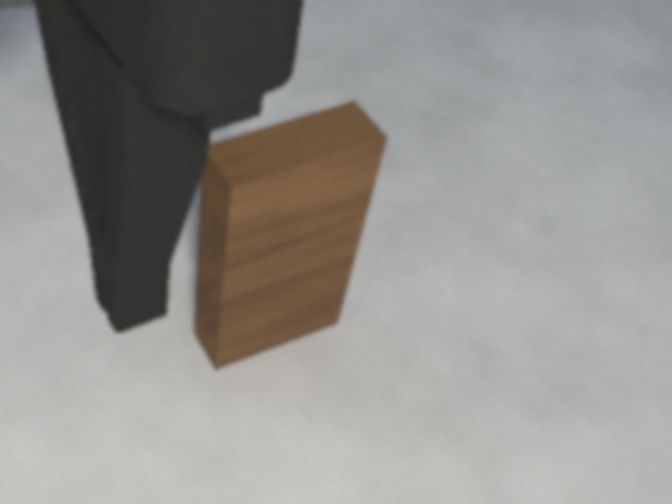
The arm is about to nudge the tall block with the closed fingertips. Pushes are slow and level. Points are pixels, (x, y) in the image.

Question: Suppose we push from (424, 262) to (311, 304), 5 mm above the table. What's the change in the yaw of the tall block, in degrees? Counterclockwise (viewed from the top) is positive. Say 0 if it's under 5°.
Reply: 0

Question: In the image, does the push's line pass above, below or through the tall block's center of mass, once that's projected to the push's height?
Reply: Through it

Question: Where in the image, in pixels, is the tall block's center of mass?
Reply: (279, 246)
